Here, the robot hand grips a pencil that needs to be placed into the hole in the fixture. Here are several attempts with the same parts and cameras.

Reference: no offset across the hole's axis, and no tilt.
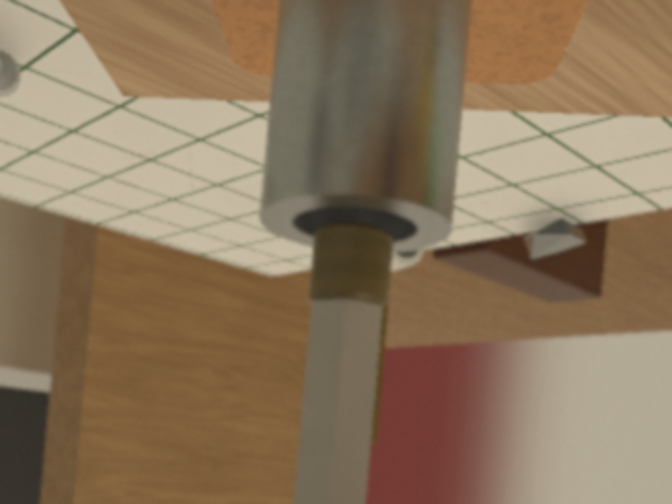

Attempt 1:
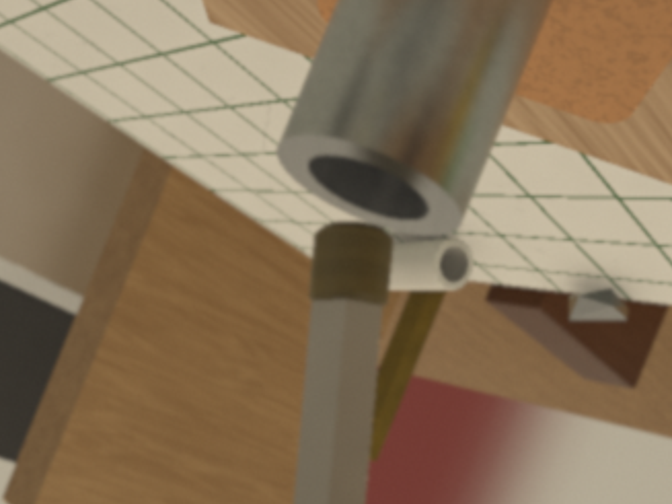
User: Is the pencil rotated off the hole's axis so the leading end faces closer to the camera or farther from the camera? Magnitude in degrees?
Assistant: farther, 1°

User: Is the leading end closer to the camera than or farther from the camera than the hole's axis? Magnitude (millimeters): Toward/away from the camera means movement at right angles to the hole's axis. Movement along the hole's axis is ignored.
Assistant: farther, 3.4 mm

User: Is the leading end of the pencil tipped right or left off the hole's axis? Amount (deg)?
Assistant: left, 17°

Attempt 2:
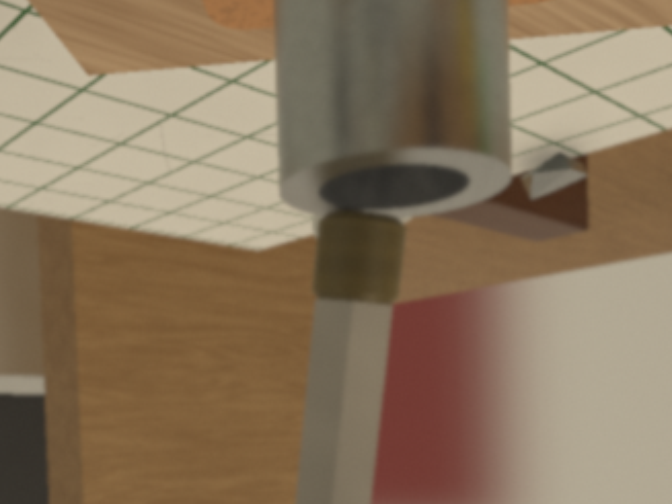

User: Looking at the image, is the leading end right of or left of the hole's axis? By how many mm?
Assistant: left, 3.5 mm

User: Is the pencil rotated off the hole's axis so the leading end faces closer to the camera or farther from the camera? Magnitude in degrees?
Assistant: closer, 6°

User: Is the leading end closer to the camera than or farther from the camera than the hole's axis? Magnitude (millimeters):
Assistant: farther, 6.3 mm

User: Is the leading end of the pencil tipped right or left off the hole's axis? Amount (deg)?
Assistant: right, 8°

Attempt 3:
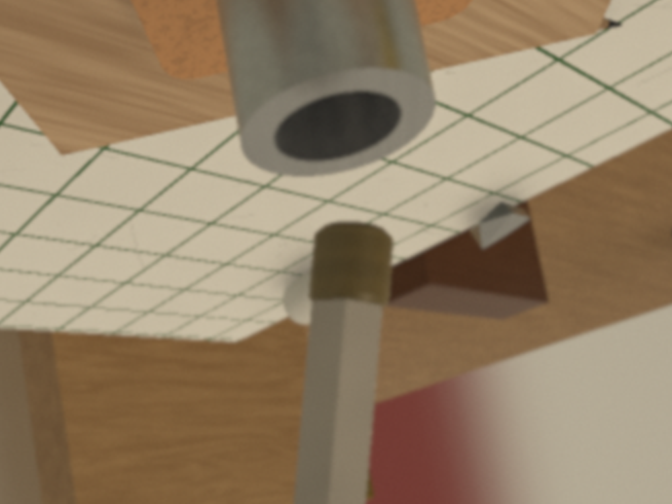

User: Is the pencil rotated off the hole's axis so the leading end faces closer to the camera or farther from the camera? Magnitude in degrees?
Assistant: closer, 4°

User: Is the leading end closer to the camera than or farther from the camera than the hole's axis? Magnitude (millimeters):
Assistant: farther, 4.2 mm

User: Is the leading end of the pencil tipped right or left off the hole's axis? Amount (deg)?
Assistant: right, 16°

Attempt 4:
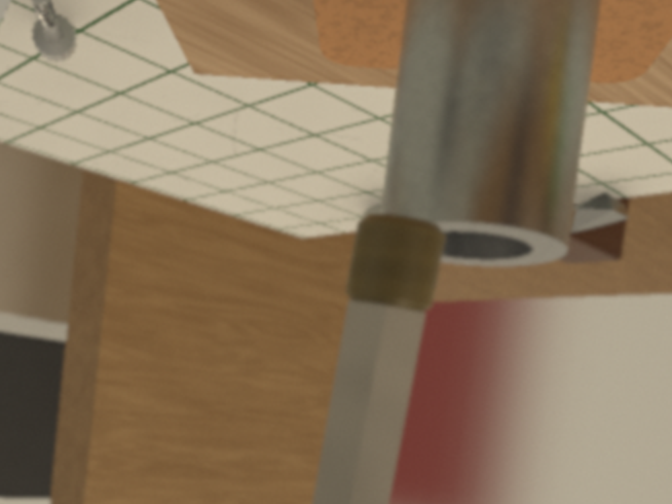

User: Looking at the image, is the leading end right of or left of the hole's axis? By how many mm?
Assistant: left, 8.8 mm

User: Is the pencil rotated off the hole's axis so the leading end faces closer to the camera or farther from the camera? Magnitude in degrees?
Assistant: closer, 6°

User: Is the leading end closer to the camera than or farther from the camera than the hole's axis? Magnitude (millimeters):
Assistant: closer, 16.3 mm

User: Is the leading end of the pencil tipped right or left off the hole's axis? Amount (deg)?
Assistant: right, 4°

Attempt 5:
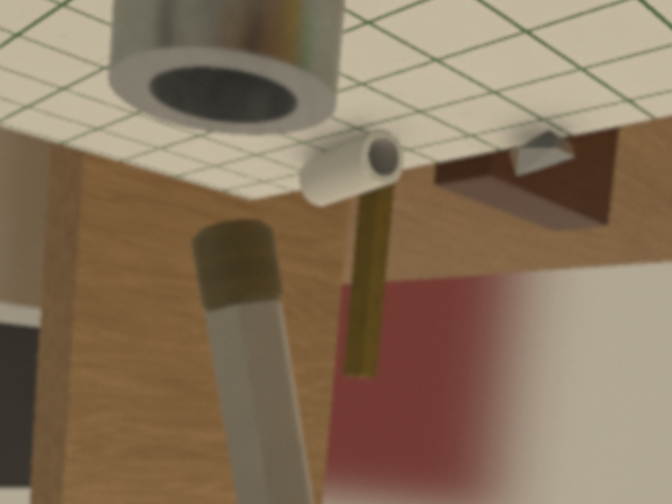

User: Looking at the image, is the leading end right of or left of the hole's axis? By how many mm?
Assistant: right, 2.0 mm

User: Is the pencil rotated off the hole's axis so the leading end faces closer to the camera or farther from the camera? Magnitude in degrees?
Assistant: farther, 1°

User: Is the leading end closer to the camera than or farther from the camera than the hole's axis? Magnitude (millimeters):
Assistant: farther, 10.5 mm

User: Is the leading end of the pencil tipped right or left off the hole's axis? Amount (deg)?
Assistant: left, 14°

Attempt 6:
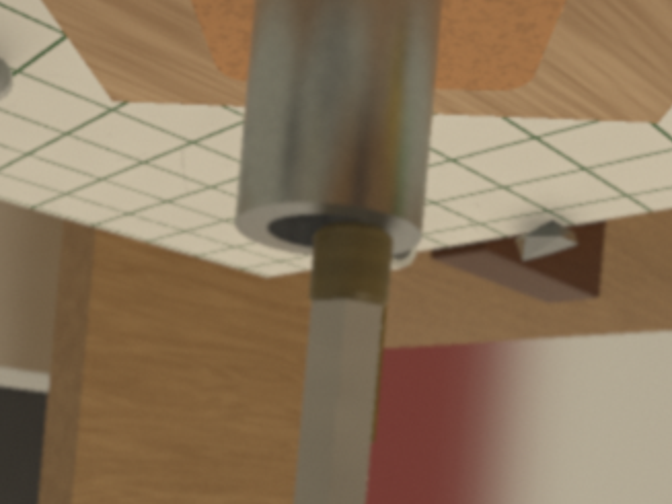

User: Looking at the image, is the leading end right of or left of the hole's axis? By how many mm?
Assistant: right, 3.6 mm

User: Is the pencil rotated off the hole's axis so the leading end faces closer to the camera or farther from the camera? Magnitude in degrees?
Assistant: 0°

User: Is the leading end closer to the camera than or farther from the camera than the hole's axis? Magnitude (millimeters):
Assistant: closer, 2.6 mm

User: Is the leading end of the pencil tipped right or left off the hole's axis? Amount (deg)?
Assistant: 0°

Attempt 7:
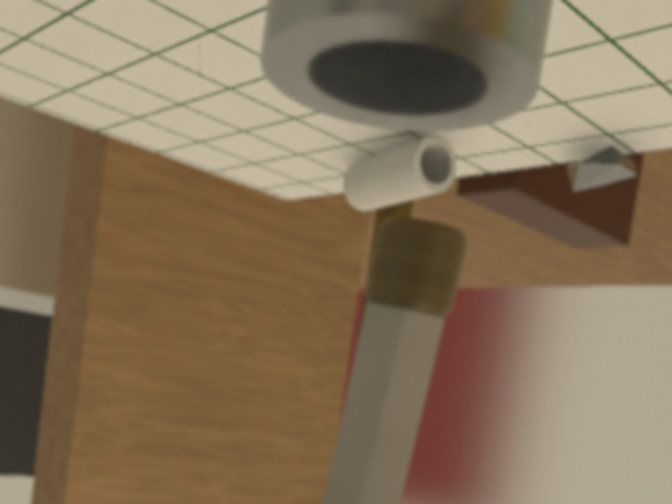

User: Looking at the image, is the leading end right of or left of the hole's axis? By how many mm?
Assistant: right, 5.2 mm

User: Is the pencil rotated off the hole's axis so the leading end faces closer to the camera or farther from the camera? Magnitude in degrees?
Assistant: closer, 6°

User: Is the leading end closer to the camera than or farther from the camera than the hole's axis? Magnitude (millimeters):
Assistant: farther, 20.7 mm

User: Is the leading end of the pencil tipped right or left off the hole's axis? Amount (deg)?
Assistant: right, 5°
